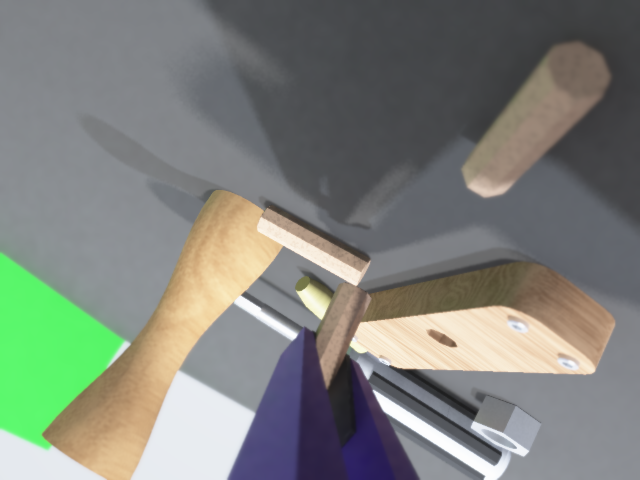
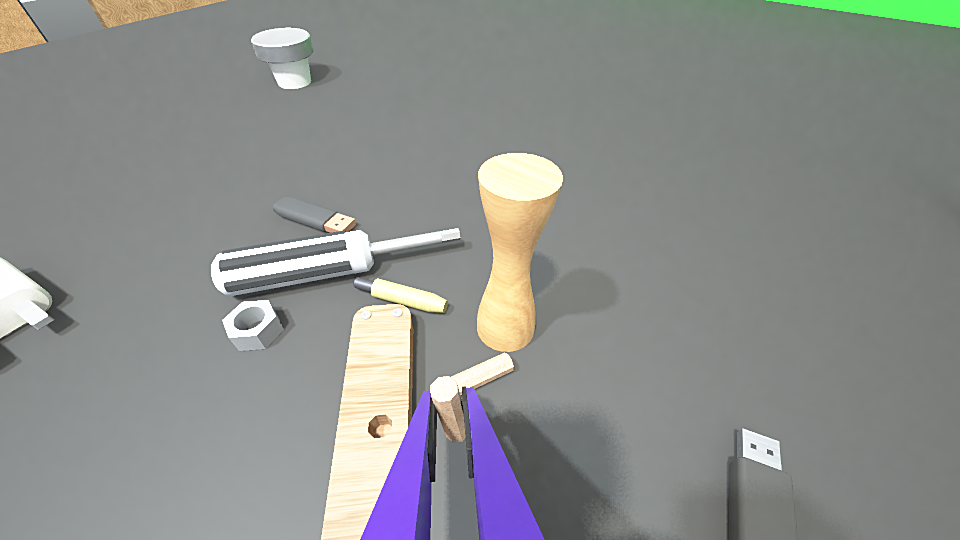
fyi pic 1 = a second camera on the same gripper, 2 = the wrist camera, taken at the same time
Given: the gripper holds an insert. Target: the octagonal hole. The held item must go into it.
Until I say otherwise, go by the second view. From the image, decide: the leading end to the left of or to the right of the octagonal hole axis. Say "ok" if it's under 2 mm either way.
Right

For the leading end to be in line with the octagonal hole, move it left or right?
Left

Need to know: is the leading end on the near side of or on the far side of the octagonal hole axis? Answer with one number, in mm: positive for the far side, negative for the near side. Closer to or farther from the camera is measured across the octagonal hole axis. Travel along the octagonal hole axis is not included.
-12

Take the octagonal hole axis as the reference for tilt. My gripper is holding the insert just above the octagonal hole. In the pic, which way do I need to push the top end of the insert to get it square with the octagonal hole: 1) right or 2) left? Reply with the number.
1

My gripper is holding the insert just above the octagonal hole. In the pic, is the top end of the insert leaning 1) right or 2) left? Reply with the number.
2
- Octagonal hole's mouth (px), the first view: (441, 338)
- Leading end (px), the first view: (355, 290)
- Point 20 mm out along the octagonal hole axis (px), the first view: (403, 410)
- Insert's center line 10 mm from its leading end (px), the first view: (336, 329)
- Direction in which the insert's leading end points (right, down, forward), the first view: [0.43, -0.85, 0.30]
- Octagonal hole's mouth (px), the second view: (380, 426)
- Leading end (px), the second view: (457, 431)
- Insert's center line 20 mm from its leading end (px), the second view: (449, 404)
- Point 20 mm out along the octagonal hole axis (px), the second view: (368, 400)
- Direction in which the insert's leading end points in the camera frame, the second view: [0.08, 0.67, 0.74]
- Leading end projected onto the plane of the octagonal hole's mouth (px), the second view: (457, 436)
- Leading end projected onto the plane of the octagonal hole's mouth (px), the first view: (365, 273)

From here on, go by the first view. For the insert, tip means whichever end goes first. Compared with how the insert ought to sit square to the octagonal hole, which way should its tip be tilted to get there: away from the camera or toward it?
Away from the camera
